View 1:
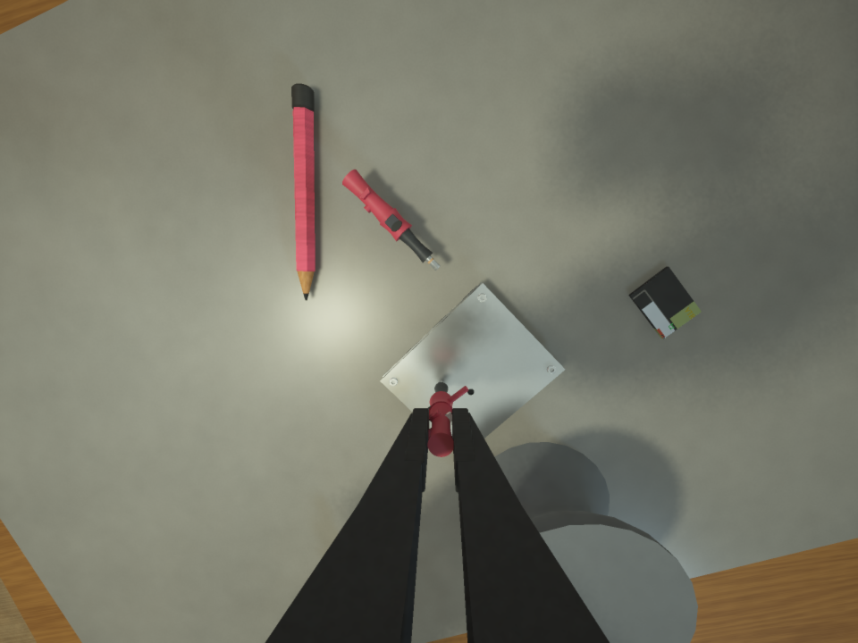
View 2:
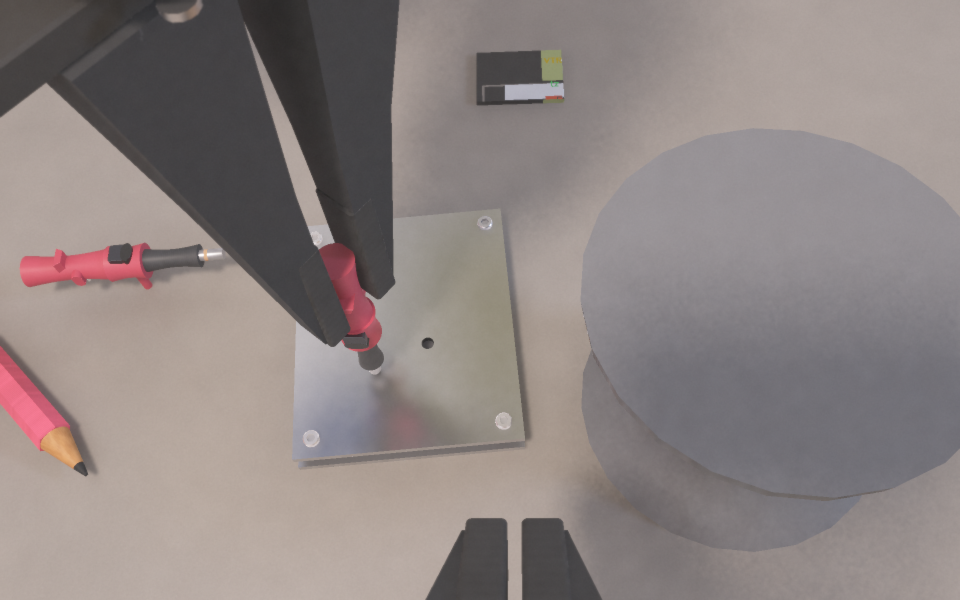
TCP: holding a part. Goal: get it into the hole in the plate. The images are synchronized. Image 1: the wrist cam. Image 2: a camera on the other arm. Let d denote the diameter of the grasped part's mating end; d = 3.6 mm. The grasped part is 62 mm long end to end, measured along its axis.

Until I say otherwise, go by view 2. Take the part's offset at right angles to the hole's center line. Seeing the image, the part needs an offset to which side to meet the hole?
The right
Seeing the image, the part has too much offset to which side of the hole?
The left
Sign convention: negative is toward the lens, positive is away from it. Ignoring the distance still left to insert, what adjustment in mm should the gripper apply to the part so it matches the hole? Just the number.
4
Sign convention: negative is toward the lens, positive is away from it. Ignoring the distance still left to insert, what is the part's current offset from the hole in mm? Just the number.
-4
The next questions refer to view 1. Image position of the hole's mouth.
(470, 391)
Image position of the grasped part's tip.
(441, 383)
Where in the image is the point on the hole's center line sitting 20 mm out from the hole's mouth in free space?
(474, 407)
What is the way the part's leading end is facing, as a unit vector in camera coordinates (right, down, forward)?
[0.04, -0.19, 0.98]
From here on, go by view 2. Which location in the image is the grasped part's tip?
(375, 369)
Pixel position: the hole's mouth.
(427, 343)
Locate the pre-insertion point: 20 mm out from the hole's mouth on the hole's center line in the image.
(420, 312)
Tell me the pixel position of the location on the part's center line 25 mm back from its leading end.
(360, 331)
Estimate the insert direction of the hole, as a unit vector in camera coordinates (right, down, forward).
[0.05, 0.48, 0.88]
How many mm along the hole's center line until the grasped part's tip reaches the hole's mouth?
2 mm
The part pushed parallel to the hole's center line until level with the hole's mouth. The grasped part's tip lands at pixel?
(376, 372)
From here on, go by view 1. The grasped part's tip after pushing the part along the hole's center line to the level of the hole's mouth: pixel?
(441, 382)
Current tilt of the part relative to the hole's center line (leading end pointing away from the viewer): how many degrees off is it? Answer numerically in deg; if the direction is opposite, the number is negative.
0.0
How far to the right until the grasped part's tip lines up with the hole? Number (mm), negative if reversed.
16
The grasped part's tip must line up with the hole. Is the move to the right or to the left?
right
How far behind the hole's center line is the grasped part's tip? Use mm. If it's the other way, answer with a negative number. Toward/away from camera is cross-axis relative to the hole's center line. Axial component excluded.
-7
